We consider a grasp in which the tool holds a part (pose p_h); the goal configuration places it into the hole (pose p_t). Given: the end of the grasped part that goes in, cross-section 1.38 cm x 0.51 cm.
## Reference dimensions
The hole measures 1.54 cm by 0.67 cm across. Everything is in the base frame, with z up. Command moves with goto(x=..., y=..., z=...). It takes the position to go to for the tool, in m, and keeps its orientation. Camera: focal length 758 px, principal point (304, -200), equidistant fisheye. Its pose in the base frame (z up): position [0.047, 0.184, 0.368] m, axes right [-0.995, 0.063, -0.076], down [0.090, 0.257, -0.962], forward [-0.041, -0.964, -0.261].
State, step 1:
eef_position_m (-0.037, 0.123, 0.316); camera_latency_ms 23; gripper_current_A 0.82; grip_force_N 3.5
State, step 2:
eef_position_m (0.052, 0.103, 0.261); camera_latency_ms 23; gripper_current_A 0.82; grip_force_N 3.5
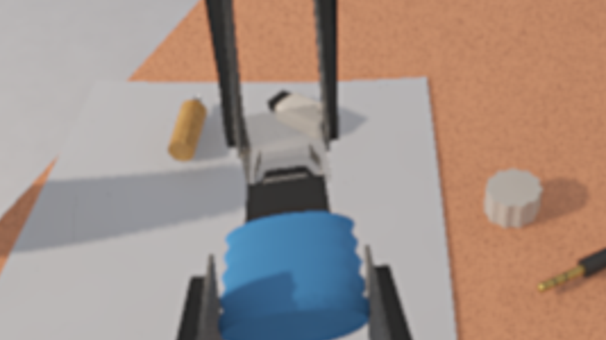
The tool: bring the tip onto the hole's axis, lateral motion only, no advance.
goto(x=0.052, y=0.103, z=0.262)
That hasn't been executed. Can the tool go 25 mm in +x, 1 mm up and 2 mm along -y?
goto(x=0.077, y=0.101, z=0.262)
